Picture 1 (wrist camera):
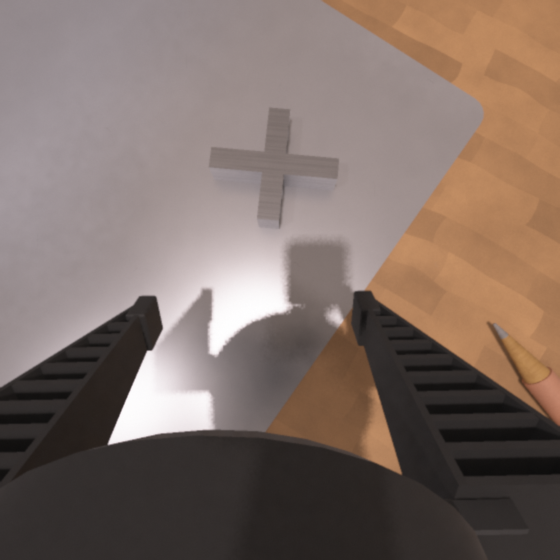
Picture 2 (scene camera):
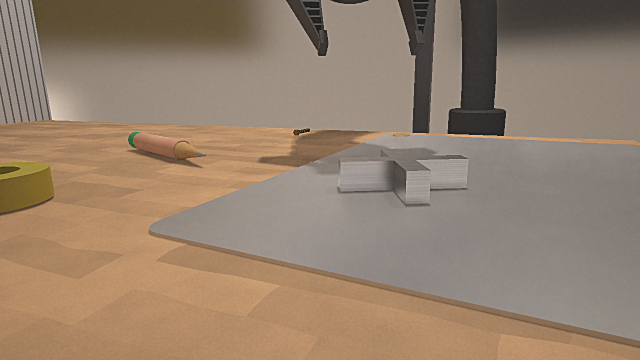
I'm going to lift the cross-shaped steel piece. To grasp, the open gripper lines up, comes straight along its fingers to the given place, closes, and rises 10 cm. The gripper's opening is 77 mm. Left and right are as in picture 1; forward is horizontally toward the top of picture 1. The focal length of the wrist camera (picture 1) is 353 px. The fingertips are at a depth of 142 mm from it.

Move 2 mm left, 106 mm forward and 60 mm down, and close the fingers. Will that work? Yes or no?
No

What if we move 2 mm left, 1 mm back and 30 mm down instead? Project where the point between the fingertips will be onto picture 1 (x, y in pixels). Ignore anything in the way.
[255, 314]

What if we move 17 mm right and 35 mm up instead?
[303, 305]

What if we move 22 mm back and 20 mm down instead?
[259, 360]

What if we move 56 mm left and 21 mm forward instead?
[121, 258]
